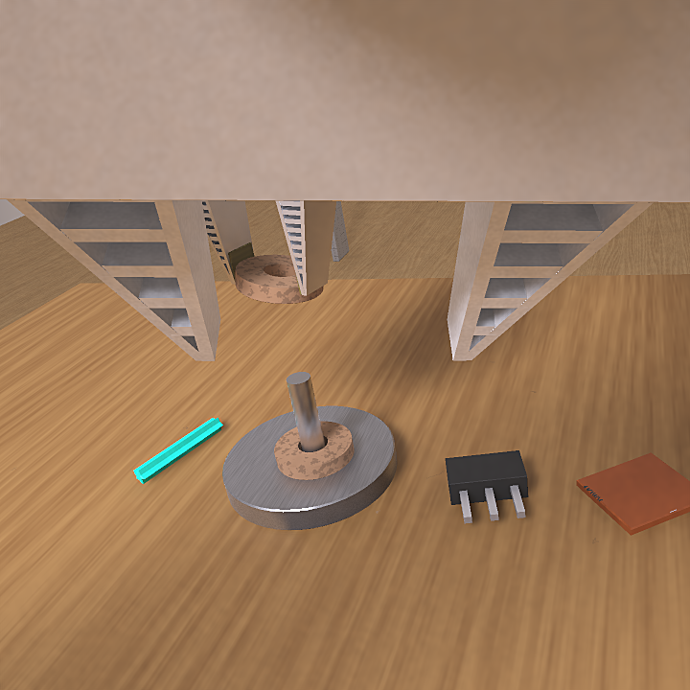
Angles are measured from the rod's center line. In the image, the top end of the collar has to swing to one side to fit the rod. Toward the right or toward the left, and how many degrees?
Toward the left, 14°
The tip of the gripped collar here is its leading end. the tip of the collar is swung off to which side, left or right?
left
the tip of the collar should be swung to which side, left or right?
right
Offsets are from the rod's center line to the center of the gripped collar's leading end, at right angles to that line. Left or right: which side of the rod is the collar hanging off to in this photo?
right
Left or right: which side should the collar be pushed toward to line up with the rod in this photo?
left
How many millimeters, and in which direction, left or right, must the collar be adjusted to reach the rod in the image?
1.0 mm, left
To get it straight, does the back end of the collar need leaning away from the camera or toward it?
Away from the camera
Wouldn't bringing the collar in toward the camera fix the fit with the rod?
Yes
